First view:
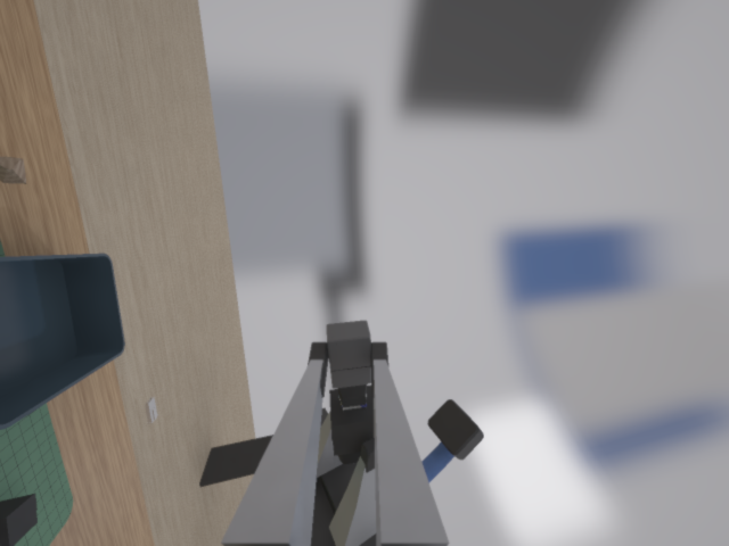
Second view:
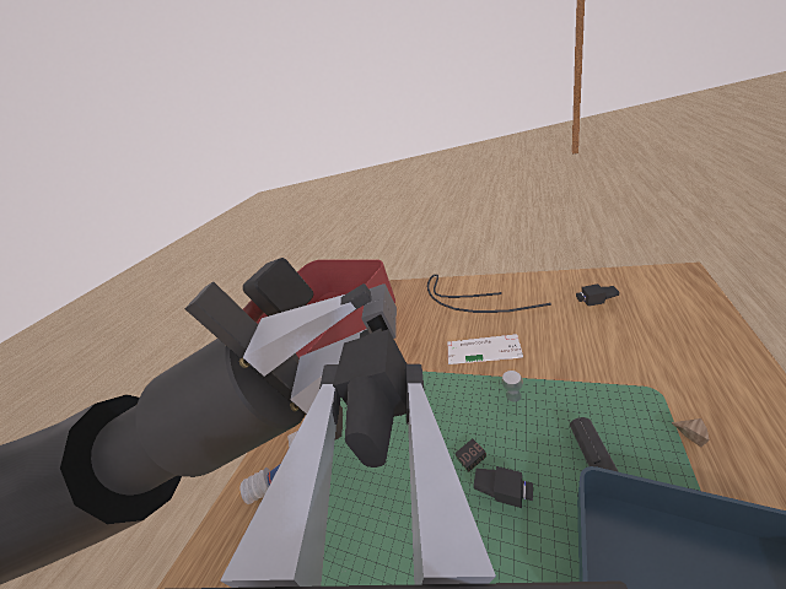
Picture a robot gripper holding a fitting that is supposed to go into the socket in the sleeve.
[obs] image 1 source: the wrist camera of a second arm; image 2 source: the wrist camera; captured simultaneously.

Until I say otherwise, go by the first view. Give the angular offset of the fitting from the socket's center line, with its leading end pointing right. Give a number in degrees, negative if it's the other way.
1
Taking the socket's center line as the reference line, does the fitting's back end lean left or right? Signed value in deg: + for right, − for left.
-1
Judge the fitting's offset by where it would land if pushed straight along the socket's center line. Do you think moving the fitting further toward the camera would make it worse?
No
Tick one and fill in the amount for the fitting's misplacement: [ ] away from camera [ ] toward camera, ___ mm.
Away from camera, 1.0 mm
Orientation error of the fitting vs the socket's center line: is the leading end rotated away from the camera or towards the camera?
Away
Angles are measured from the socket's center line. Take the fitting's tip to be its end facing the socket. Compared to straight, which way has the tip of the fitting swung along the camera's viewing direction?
Away from the camera
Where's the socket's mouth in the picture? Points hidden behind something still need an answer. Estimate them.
(350, 376)
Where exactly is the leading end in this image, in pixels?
(353, 390)
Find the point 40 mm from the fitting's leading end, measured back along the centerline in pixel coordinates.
(355, 447)
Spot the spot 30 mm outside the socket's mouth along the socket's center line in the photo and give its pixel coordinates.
(353, 422)
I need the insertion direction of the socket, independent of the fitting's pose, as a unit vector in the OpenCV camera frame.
[-0.02, -0.87, -0.49]
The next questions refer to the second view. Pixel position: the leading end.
(379, 341)
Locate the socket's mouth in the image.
(379, 328)
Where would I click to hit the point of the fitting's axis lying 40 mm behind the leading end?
(368, 431)
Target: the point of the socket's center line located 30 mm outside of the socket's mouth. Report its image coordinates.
(373, 380)
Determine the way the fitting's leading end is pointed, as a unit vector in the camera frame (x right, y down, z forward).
[0.04, -0.53, 0.85]
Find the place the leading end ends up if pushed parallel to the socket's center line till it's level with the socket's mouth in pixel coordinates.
(380, 326)
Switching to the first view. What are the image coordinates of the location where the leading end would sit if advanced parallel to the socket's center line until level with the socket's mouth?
(352, 374)
